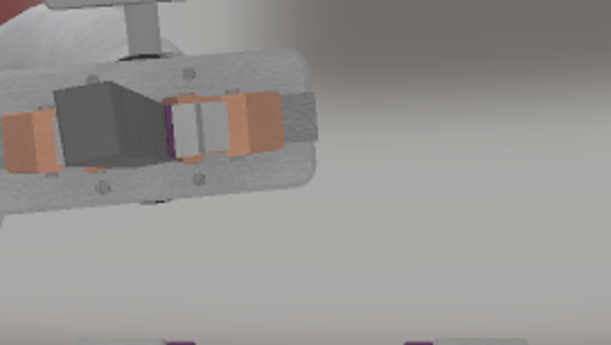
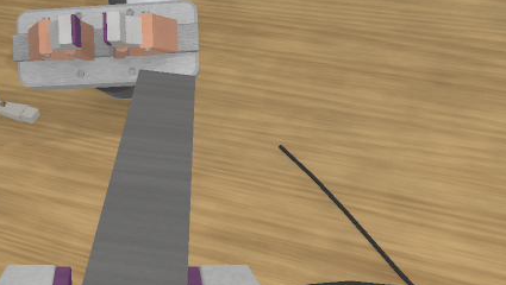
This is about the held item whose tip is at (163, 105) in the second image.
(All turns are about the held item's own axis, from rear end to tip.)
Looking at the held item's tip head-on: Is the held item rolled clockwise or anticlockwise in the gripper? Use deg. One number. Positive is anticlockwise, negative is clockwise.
+5

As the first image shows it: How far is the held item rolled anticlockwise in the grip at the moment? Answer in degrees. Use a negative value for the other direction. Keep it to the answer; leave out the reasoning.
+5

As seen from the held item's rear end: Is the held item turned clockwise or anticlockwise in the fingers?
Clockwise
